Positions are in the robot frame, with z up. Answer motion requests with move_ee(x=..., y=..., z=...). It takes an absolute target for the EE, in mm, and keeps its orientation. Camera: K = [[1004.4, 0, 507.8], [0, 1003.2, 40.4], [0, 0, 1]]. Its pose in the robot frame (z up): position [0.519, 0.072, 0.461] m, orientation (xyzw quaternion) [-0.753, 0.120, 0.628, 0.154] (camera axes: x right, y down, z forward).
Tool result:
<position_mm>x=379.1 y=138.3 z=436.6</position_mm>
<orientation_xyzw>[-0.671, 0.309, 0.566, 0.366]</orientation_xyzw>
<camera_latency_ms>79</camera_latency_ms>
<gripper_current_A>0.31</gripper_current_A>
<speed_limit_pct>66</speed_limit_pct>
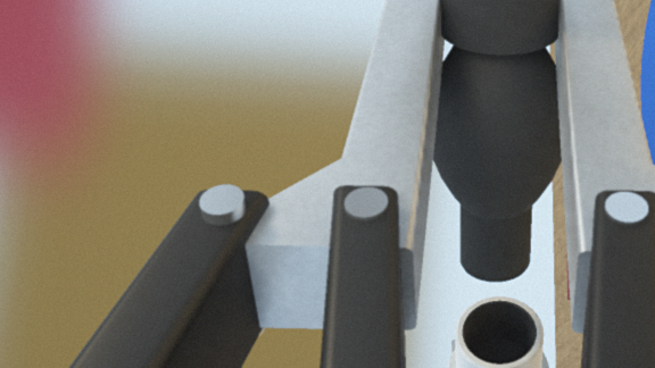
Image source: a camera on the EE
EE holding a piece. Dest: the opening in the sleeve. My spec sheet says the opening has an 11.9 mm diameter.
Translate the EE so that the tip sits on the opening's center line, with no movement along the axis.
move_ee(x=381.8, y=133.4, z=436.1)
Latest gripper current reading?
0.31 A
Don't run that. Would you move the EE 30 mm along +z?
move_ee(x=379.1, y=138.3, z=466.6)
